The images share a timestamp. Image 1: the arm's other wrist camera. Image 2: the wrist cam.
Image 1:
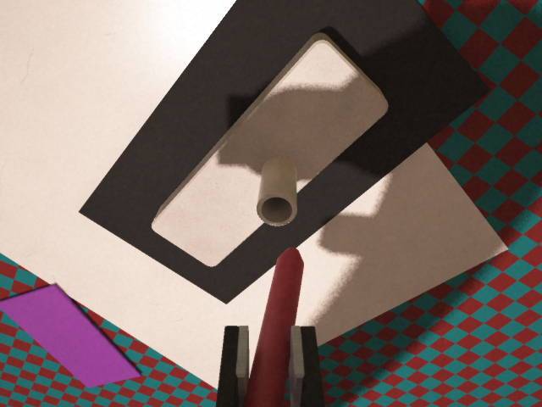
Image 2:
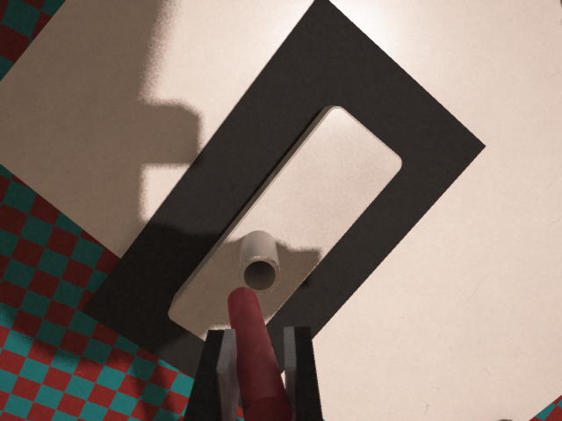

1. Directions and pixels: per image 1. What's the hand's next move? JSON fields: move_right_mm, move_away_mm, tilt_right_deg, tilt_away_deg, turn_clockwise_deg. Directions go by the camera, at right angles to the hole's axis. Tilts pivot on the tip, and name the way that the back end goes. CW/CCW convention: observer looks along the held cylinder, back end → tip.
{"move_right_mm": -6.0, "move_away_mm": -3.3, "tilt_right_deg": 7, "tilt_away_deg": -2, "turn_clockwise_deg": 0}
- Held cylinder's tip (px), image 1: (292, 252)
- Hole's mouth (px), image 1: (276, 210)
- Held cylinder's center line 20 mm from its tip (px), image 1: (283, 299)
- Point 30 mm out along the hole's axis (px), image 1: (272, 266)
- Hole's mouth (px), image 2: (259, 275)
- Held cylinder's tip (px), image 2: (240, 293)
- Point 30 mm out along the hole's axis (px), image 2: (261, 320)
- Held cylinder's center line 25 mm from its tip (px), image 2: (250, 336)
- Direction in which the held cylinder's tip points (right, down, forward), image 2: [-0.19, -0.22, 0.96]
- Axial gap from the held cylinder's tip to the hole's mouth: 19.3 mm
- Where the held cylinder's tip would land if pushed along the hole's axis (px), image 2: (242, 268)
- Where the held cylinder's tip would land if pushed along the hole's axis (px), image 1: (292, 218)
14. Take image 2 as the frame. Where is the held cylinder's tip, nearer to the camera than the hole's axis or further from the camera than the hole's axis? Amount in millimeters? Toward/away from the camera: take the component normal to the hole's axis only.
2.9 mm nearer
